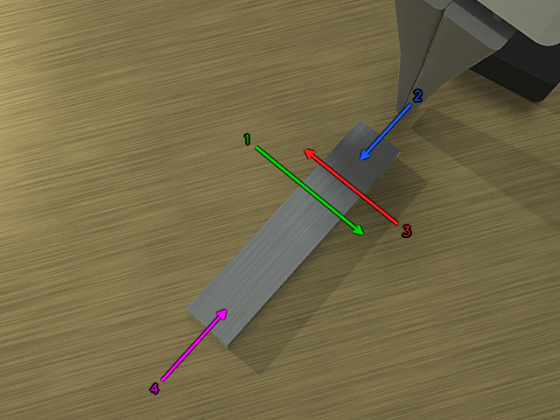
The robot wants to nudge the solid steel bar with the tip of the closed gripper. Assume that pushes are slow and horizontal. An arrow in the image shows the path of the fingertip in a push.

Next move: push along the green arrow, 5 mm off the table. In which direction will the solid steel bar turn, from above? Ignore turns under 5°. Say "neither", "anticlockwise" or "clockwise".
clockwise

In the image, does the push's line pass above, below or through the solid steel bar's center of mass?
Above it

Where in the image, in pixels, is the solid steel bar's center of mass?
(295, 231)

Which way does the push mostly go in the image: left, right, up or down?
right

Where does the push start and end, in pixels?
From (256, 147) to (361, 233)
